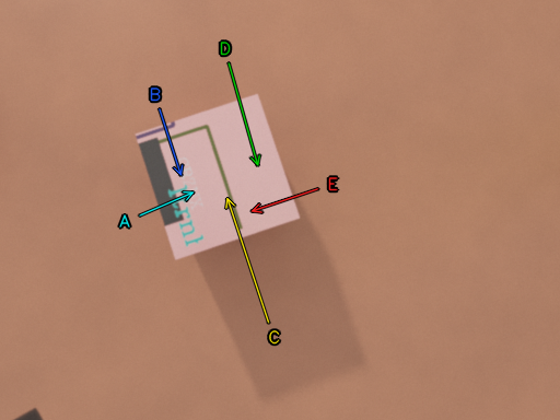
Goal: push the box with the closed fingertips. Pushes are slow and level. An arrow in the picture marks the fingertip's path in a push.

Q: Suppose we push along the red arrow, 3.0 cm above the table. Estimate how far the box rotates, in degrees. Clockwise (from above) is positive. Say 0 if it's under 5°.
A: 17
